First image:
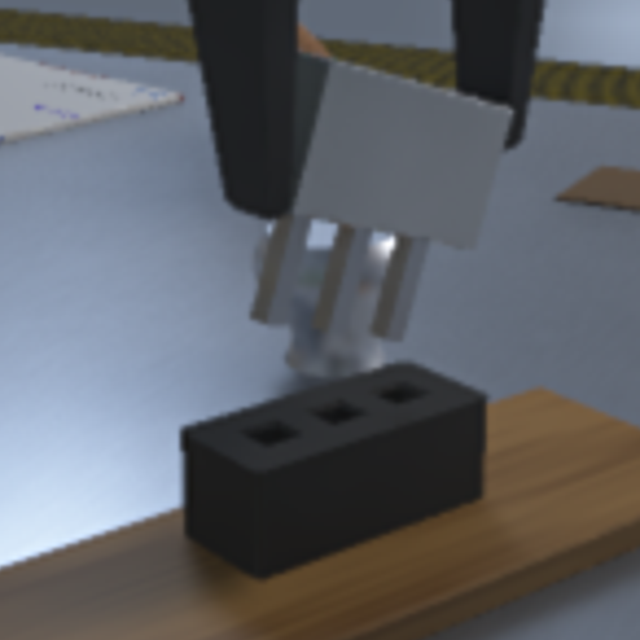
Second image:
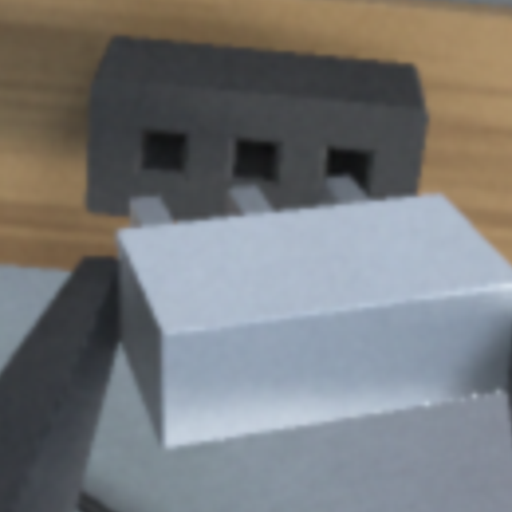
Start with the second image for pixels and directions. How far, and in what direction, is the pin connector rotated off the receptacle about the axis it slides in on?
3 degrees counterclockwise
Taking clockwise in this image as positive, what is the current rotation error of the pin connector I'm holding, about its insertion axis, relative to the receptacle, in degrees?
-3°
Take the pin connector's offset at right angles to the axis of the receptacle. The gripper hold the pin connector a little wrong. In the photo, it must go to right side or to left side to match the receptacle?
Right side
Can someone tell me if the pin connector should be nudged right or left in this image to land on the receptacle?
It should be nudged right.
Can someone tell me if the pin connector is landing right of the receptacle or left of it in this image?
It's landing left of it.
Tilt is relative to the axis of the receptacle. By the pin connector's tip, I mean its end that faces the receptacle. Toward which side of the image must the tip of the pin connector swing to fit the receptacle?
Right
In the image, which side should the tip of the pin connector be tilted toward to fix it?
Right
